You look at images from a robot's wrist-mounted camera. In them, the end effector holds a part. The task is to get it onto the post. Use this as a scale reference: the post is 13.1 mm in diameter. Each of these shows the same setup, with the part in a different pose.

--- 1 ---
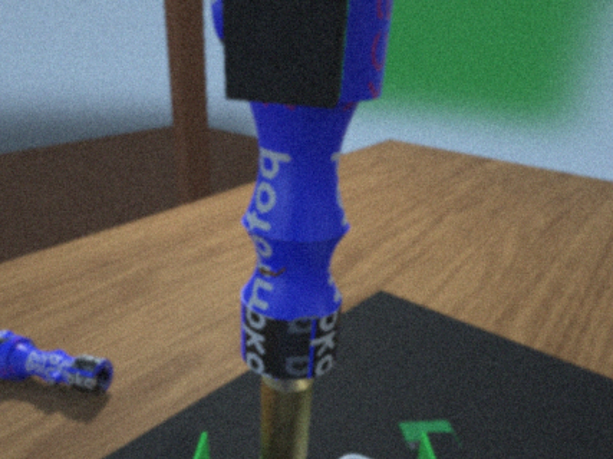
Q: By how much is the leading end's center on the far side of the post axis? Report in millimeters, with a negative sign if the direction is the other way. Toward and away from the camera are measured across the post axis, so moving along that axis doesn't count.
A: 0.0

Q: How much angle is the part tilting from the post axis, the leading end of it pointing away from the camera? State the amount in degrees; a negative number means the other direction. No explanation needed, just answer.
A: 0

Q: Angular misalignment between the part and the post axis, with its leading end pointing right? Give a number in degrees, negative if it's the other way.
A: 0

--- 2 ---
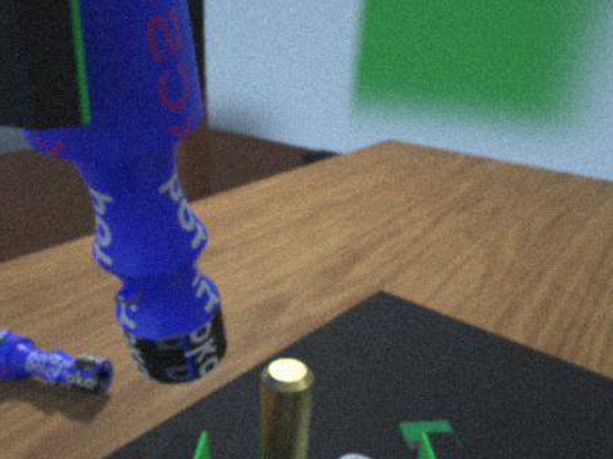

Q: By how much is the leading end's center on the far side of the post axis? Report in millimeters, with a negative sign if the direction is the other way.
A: +5.6

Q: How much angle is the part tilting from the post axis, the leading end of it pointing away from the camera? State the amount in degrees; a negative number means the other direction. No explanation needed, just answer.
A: +16

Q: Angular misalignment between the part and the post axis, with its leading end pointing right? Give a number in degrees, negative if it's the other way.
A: +5

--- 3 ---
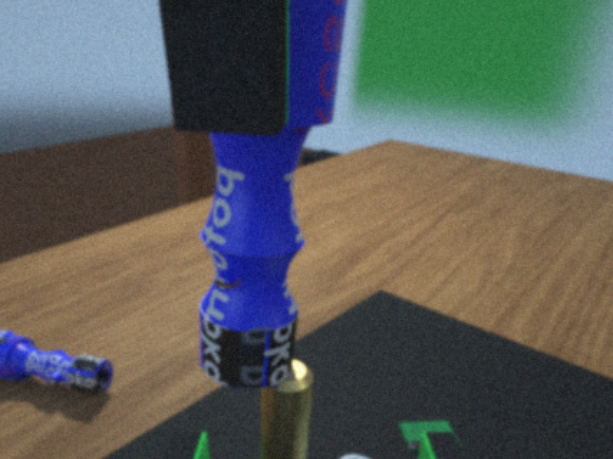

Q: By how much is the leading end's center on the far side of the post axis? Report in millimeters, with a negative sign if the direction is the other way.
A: +2.3

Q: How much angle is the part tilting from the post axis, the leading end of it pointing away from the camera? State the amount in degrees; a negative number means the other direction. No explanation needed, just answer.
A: 0

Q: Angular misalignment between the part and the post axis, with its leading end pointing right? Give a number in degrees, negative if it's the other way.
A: -2

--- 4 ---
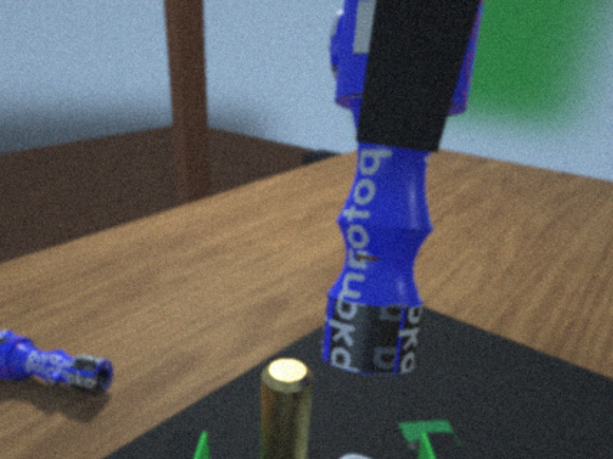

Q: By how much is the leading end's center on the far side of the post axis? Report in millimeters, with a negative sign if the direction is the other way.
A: +3.1

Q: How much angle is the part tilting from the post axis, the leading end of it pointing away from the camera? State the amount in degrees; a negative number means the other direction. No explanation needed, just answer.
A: -17

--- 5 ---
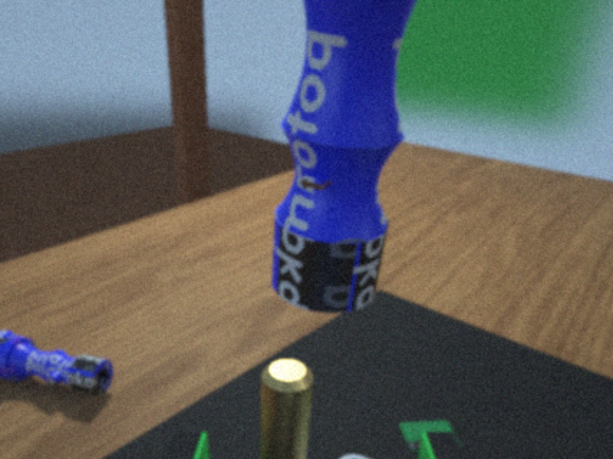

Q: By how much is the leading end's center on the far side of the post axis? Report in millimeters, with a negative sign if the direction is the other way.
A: -1.1

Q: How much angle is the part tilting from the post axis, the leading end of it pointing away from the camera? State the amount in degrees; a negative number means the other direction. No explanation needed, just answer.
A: +5

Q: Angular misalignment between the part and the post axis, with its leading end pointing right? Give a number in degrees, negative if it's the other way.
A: -1

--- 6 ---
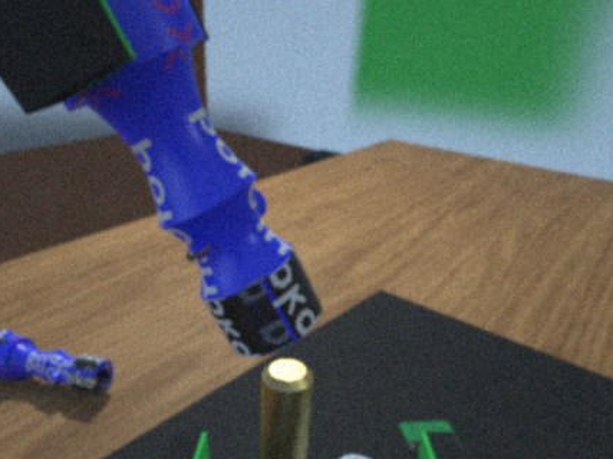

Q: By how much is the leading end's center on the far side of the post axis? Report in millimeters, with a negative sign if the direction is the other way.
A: -0.4

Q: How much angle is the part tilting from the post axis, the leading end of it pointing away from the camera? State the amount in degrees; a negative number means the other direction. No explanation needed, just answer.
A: -3

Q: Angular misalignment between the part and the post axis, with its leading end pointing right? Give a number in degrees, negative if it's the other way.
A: +28
